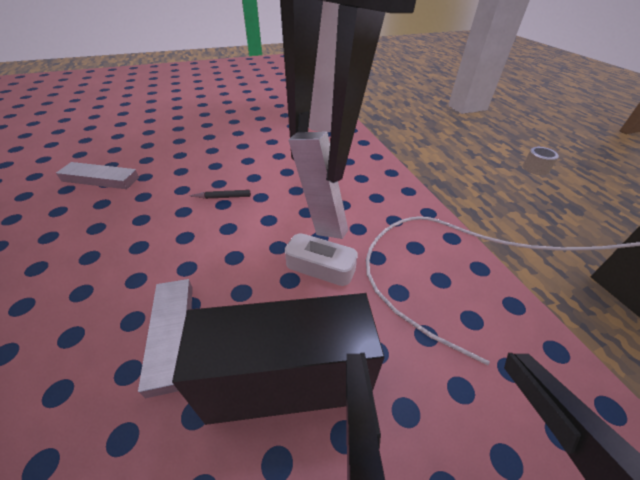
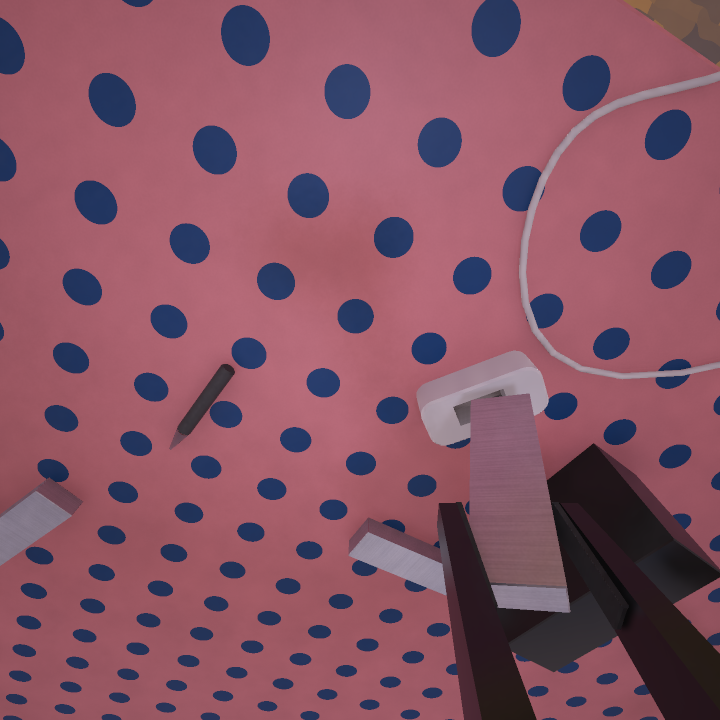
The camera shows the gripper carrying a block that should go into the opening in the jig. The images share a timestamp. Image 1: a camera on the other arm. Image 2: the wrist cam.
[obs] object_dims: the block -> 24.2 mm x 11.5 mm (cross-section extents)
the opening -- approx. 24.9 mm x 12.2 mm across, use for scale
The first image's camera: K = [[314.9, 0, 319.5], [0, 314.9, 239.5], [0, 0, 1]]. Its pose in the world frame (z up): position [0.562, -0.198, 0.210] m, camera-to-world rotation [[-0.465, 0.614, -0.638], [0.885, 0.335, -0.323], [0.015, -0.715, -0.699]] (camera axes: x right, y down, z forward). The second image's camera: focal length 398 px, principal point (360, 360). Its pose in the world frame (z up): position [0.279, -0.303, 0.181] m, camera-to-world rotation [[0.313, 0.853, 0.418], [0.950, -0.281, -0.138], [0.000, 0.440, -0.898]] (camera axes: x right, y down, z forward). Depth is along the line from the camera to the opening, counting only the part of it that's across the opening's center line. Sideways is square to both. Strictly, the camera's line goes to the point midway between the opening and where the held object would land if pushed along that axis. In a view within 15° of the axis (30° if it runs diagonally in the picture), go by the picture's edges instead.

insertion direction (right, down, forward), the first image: [-0.02, 0.71, 0.70]
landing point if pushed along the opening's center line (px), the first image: (331, 245)
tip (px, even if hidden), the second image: (501, 406)
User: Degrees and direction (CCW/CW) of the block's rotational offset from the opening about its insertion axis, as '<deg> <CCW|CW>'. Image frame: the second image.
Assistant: 6.2 CW
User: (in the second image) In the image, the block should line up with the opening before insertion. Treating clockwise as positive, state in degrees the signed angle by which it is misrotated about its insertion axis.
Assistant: +6.2°
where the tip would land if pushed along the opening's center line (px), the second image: (491, 389)
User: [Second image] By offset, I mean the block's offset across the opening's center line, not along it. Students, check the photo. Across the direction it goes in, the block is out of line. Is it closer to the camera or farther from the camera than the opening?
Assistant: Closer
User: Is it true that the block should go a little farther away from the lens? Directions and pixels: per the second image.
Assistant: Yes
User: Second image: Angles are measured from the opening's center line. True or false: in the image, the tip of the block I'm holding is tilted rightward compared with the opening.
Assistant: True
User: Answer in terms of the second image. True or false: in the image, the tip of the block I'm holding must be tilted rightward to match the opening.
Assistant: False
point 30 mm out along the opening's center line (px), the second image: (501, 447)
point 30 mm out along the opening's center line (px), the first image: (321, 222)
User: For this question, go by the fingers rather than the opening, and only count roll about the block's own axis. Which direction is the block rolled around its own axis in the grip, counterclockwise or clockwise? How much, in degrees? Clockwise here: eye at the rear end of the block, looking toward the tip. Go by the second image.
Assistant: counterclockwise, 18.6°
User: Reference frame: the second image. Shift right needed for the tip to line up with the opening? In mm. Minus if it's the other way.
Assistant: -8.1
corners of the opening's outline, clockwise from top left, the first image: (309, 240), (336, 248), (331, 258), (304, 249)
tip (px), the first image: (332, 232)
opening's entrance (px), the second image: (481, 407)
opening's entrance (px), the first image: (320, 249)
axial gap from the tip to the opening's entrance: 14.5 mm
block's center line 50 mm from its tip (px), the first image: (318, 179)
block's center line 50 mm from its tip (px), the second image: (509, 498)
